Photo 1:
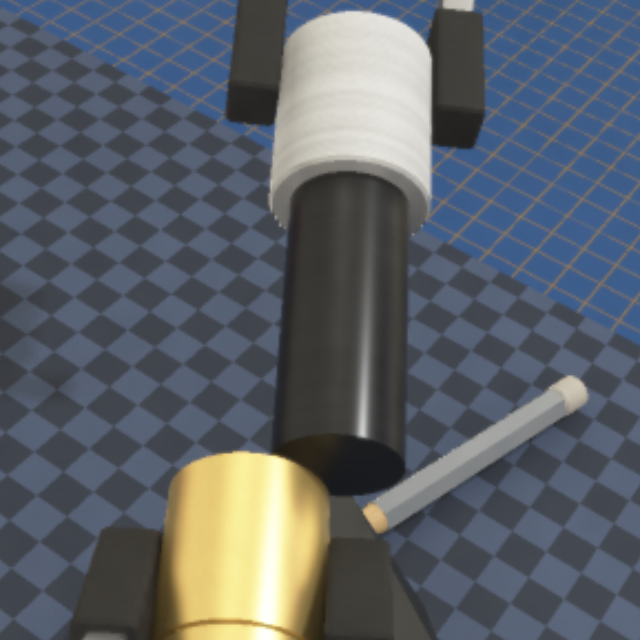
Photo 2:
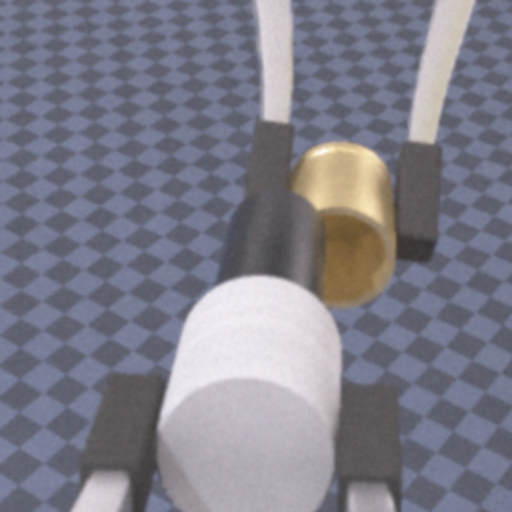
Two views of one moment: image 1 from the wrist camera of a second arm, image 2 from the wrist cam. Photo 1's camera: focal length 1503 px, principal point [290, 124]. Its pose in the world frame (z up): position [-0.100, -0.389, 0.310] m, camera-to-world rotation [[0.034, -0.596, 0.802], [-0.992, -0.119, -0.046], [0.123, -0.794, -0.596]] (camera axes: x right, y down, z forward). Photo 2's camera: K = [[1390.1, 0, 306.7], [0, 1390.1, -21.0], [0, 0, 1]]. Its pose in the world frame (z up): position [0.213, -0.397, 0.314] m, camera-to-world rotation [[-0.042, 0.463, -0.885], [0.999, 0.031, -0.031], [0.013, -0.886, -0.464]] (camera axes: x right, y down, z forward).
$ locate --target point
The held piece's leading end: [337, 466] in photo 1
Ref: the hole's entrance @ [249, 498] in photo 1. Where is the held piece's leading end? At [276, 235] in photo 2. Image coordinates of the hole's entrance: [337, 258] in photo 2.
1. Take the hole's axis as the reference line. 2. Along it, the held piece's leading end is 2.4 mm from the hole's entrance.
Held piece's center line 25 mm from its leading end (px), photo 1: [345, 294]
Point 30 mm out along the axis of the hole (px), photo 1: [264, 308]
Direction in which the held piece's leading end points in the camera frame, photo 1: [-0.06, 0.77, -0.63]
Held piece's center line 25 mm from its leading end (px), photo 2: [267, 302]
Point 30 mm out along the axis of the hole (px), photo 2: [333, 362]
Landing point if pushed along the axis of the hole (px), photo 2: [277, 228]
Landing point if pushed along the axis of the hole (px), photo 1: [337, 483]
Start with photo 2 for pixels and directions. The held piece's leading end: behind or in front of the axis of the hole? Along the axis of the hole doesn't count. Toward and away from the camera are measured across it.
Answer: In front
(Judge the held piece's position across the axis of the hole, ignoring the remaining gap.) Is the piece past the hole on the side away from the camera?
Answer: No
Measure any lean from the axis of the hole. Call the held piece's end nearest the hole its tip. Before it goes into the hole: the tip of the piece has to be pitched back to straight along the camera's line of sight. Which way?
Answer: Toward the lens
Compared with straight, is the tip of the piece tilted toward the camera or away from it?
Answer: The tip is tilted 7° away from the camera.
